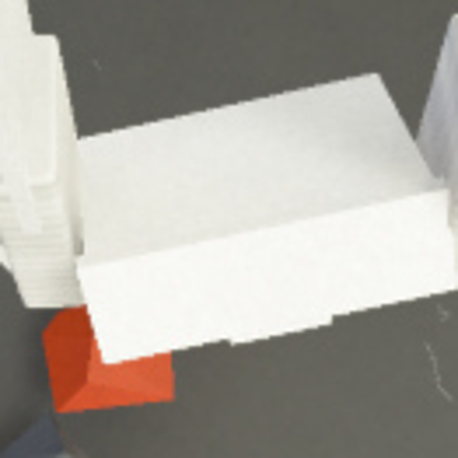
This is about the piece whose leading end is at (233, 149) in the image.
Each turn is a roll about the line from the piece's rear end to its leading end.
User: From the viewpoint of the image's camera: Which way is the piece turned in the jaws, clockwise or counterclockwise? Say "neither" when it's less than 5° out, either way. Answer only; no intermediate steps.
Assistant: Counterclockwise

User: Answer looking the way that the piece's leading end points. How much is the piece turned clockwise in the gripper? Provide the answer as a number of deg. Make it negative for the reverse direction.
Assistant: -8

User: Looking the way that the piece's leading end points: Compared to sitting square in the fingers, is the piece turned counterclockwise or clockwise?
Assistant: Counterclockwise

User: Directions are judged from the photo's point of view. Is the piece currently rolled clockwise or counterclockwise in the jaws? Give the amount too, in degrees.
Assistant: 8° counterclockwise
